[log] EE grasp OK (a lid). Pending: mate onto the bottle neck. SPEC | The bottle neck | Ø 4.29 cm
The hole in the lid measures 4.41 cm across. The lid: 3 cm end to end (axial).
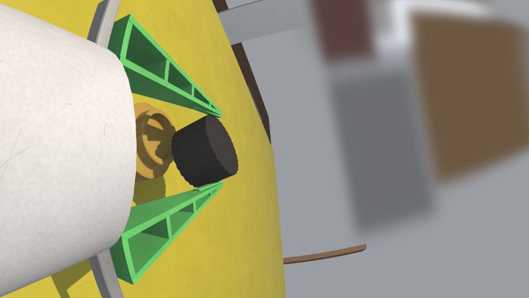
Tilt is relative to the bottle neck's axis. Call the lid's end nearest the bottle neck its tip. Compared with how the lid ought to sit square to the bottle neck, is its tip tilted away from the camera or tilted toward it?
Toward it
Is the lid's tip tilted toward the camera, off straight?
Yes.
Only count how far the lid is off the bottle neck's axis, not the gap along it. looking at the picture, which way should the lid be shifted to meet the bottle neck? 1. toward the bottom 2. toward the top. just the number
2
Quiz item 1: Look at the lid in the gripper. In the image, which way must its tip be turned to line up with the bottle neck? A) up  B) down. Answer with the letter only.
A
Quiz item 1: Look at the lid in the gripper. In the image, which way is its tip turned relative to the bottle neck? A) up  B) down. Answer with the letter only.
B
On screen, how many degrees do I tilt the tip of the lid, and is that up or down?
11°, up
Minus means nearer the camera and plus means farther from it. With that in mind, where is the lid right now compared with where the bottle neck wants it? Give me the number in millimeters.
+15.3 mm
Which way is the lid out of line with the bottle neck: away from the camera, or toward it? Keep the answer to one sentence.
It is out of line away from the camera.
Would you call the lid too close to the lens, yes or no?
No
